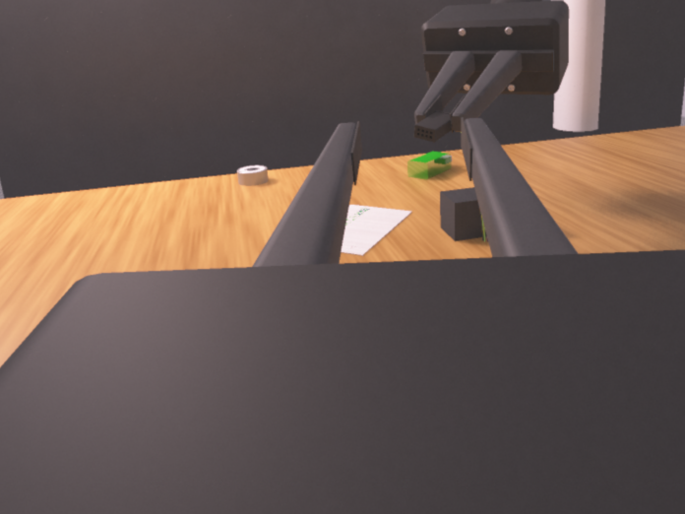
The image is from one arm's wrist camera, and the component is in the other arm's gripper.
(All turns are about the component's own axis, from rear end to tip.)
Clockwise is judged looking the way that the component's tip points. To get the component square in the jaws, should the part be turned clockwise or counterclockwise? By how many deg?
clockwise, 10°
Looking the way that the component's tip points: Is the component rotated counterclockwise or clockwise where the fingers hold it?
counterclockwise
